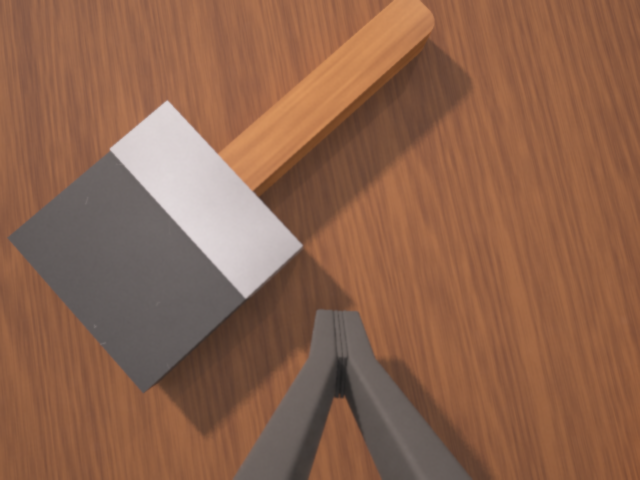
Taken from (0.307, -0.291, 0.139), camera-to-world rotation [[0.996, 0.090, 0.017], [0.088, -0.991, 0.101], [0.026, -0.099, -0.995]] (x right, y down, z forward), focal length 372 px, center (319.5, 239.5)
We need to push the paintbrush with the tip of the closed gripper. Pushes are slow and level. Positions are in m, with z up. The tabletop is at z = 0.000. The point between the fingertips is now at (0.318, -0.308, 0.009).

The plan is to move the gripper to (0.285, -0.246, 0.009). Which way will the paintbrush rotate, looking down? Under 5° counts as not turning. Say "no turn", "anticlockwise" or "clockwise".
anticlockwise

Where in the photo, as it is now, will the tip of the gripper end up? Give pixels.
(260, 147)

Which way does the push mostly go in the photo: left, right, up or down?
up

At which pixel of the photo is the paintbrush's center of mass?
(217, 194)

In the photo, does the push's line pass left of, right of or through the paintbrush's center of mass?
Right of it

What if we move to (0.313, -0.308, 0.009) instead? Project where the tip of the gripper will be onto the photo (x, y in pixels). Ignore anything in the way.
(324, 327)

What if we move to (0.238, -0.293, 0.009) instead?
(111, 267)

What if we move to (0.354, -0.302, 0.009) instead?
(442, 320)
